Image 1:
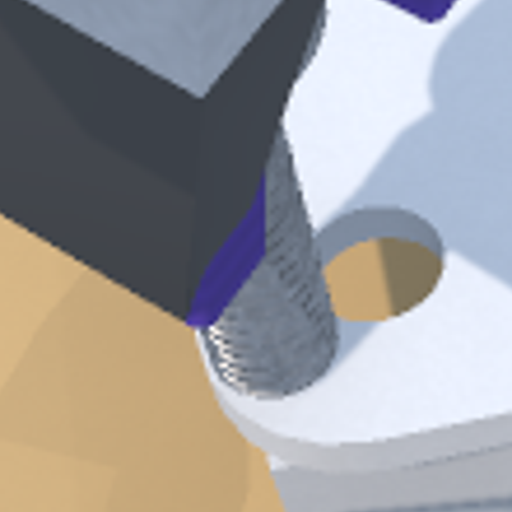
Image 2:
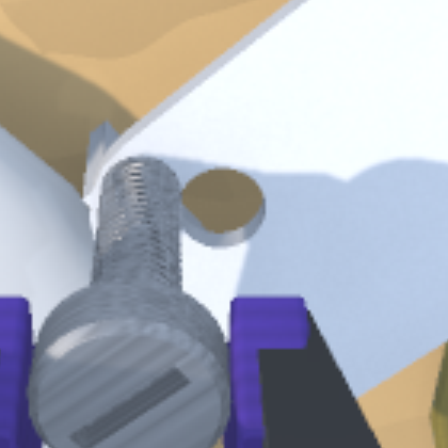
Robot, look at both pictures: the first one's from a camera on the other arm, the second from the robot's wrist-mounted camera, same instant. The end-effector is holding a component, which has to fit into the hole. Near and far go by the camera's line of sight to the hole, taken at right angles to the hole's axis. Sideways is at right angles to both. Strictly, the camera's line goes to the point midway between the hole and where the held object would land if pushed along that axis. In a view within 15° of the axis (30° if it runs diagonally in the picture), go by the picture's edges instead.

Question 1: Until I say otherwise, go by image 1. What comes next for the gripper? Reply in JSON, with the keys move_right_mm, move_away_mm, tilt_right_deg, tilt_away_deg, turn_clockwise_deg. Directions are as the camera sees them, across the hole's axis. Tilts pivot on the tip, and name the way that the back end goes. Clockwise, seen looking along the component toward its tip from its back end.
{"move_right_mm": 8.8, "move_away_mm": 5.0, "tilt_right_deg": -1, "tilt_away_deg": 2, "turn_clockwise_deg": 0}
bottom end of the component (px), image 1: (275, 344)
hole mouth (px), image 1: (373, 263)
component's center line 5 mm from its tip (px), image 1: (262, 306)
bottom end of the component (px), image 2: (141, 190)
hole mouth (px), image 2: (221, 208)
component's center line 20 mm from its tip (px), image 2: (136, 277)
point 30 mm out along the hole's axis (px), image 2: (233, 342)
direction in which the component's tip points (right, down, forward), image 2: [0.01, -0.58, 0.82]
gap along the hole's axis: 0.3 mm
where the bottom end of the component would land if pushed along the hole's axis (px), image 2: (141, 189)
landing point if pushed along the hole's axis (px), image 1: (275, 347)
